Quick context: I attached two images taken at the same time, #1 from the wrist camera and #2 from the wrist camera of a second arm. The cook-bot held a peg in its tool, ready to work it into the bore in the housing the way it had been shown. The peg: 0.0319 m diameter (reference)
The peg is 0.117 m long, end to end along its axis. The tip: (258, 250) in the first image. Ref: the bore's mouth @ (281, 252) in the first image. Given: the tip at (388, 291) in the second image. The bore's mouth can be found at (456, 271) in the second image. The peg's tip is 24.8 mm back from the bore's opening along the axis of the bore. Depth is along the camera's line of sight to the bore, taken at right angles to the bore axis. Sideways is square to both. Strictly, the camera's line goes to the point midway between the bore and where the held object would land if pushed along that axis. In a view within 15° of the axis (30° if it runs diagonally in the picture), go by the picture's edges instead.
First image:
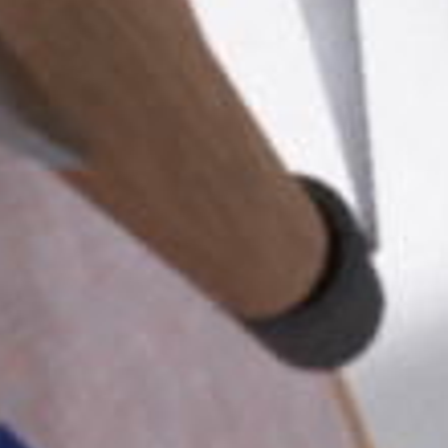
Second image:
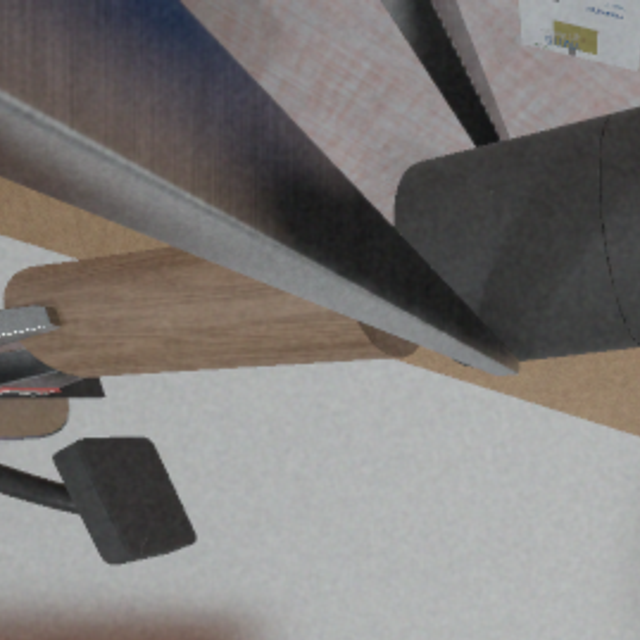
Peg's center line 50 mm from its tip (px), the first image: (181, 164)
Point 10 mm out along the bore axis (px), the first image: (272, 240)
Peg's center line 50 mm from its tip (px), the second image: (237, 306)
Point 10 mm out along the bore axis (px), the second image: (420, 278)
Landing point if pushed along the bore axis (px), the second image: (472, 277)
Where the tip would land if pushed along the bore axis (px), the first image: (280, 278)

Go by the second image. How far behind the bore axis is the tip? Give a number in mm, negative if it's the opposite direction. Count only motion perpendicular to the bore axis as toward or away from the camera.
6.6

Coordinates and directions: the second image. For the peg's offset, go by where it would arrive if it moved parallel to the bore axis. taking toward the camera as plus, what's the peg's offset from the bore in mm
-6.6 mm

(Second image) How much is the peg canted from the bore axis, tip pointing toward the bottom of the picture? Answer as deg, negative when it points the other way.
3

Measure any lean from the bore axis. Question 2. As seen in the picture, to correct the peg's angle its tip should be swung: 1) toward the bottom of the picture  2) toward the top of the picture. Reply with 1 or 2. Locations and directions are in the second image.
2

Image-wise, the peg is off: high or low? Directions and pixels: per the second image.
Low

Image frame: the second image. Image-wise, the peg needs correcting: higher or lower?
Higher
